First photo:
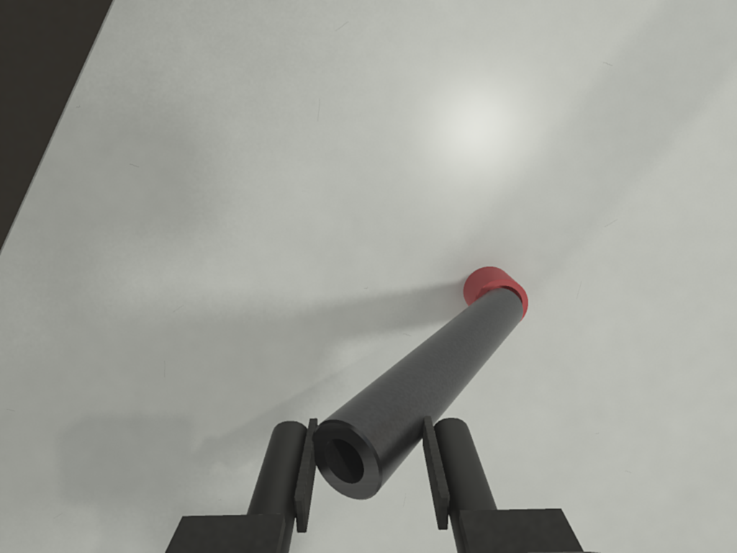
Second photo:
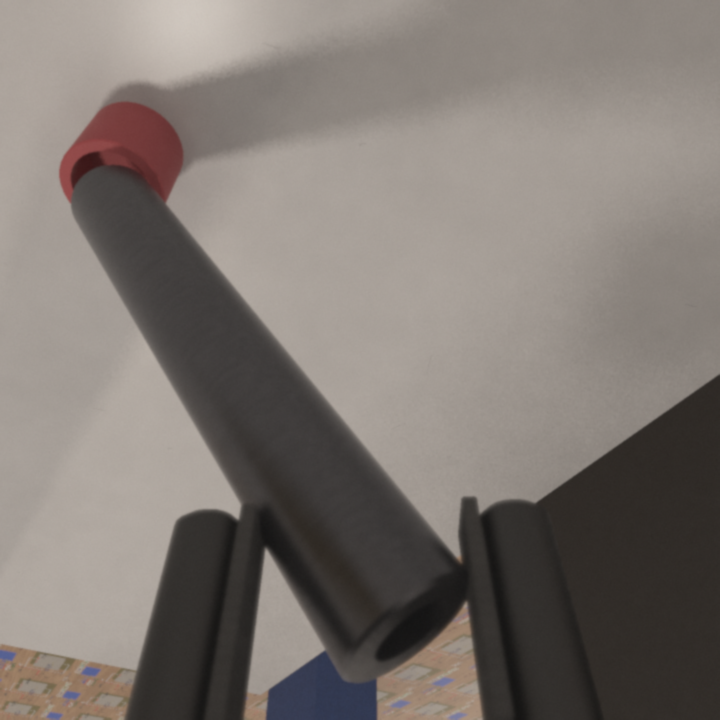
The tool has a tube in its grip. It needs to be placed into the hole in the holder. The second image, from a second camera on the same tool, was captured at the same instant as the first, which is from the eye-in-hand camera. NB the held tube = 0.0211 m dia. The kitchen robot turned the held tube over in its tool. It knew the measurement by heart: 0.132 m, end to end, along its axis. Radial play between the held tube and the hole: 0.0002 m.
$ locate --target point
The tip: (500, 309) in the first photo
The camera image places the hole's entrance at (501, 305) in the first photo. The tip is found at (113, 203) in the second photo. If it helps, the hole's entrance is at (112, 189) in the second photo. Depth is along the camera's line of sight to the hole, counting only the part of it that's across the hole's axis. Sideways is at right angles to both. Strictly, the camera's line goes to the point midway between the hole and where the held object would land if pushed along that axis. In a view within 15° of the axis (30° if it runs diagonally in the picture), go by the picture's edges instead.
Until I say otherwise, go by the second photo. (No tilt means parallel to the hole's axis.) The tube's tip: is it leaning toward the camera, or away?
away
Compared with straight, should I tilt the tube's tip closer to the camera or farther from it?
Closer to the camera.
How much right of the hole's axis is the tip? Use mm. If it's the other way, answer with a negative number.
2
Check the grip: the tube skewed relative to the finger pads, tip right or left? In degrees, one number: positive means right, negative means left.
-33
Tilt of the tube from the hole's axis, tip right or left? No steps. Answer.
left
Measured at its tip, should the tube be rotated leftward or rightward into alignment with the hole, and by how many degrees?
Rightward, 25°
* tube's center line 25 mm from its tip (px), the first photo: (484, 324)
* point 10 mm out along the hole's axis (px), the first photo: (507, 312)
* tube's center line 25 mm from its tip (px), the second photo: (145, 248)
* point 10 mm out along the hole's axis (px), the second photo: (100, 208)
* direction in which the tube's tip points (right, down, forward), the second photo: [-0.54, -0.58, 0.61]
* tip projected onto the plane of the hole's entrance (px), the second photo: (121, 191)
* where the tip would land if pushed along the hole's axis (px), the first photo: (496, 304)
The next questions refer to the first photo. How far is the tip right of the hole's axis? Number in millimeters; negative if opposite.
-2
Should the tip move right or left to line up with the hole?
right
